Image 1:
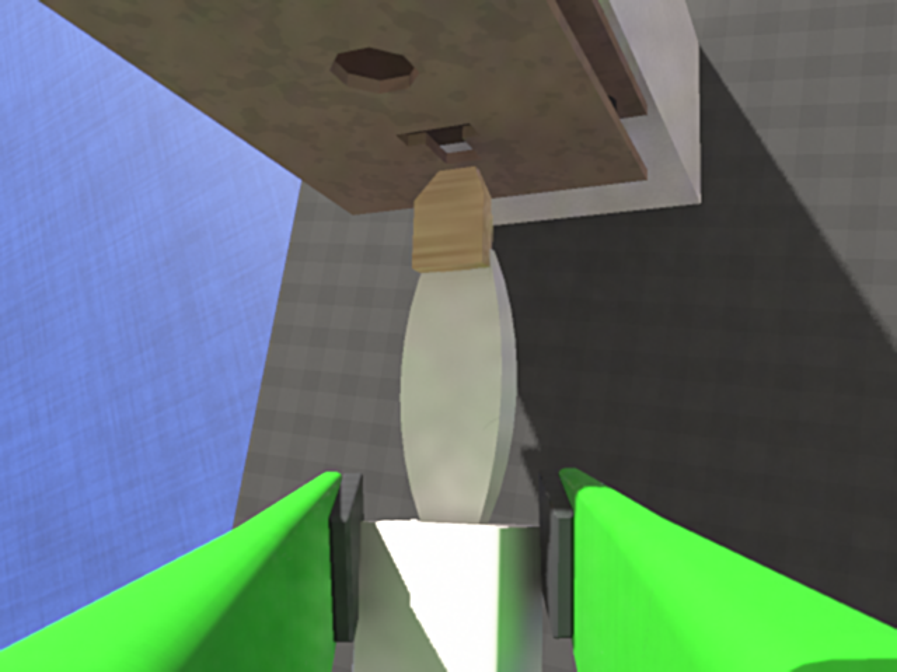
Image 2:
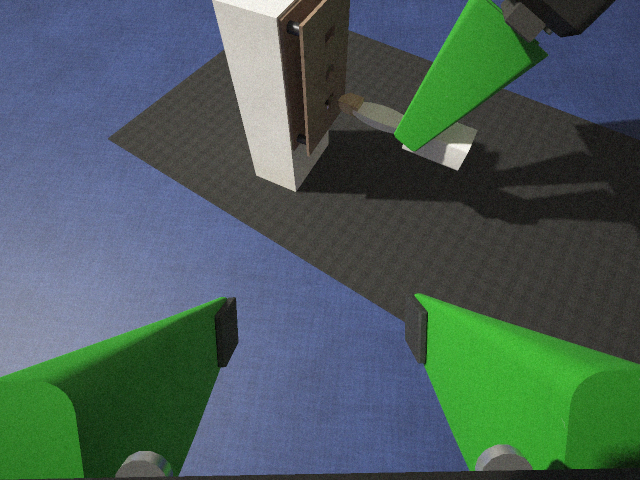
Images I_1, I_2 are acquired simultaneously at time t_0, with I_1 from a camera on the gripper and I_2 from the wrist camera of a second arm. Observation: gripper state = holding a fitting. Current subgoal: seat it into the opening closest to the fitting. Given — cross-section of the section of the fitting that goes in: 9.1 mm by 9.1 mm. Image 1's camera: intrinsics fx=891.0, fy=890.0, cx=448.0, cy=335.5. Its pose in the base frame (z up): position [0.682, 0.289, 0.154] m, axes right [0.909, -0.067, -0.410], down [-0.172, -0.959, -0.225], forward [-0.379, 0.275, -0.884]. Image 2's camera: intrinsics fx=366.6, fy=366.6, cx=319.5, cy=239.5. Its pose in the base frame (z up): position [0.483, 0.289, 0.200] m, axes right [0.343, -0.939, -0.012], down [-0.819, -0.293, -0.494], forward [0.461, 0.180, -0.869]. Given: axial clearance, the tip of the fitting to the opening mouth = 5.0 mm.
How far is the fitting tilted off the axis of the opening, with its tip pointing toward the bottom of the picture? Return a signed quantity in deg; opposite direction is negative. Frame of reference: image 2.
-2

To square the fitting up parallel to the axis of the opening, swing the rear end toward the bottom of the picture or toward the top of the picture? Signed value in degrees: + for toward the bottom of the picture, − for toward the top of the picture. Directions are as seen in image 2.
-2

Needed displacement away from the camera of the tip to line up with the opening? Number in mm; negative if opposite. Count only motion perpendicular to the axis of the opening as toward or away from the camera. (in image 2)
-1

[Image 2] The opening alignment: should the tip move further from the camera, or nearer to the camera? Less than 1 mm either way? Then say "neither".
Nearer

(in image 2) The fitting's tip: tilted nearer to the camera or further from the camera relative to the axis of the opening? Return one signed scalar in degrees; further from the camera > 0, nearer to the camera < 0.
-2

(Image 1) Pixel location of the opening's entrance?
(448, 146)

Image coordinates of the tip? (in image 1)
(464, 175)

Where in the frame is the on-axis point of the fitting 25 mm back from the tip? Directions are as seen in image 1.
(458, 373)

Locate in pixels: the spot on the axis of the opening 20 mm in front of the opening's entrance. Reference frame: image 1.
(440, 295)

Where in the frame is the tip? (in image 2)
(339, 101)

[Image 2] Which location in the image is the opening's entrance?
(329, 104)

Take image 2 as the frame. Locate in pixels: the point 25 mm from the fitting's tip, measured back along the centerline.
(380, 117)

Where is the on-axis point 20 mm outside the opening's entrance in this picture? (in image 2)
(361, 115)

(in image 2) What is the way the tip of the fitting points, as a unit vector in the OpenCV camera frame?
[-0.89, -0.42, 0.20]

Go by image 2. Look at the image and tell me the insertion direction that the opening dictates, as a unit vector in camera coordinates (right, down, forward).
[-0.89, -0.40, 0.24]

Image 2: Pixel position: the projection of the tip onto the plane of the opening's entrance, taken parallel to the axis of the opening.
(331, 98)

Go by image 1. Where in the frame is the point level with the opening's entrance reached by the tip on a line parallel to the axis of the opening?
(466, 138)
